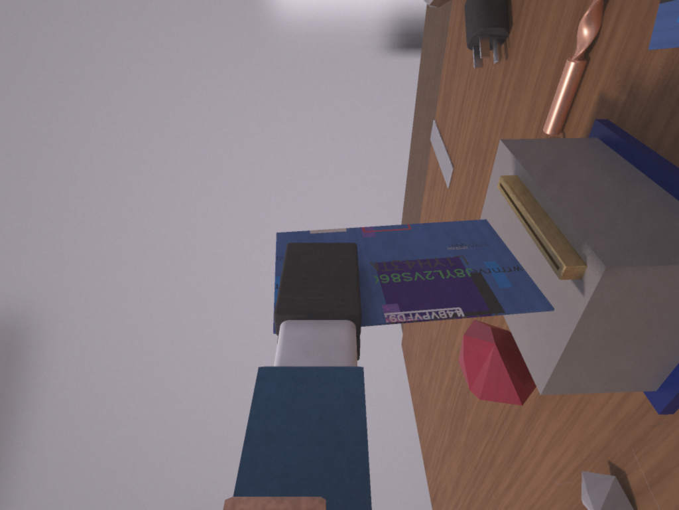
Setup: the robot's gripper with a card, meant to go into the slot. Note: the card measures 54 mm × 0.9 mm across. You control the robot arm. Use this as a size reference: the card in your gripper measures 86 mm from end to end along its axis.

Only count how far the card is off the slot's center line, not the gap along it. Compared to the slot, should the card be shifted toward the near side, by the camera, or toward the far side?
Toward the far side, 1.7 mm.
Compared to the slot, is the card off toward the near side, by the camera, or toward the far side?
Toward the near side, 1.7 mm.
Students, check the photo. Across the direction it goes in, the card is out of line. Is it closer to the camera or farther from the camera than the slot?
Closer
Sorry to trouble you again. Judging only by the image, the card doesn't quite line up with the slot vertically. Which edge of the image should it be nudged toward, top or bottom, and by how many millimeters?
Top, 13.6 mm
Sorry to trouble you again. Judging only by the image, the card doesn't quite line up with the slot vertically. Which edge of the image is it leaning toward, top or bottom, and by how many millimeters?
Bottom, 13.6 mm
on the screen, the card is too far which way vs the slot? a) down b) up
a
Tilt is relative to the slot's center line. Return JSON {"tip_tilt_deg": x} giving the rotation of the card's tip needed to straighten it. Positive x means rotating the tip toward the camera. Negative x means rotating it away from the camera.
{"tip_tilt_deg": 3.0}
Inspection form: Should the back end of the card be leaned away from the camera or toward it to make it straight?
The back end should be leaned 3.0° away from the camera.
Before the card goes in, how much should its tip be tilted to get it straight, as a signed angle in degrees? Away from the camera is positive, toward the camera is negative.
-3.0°
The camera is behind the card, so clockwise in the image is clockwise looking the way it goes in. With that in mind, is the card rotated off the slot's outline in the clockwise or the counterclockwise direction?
It's rotated off in the counterclockwise direction.
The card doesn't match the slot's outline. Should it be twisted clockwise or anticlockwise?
clockwise
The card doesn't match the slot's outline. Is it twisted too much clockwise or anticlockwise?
anticlockwise
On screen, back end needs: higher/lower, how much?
Higher, 2.4°
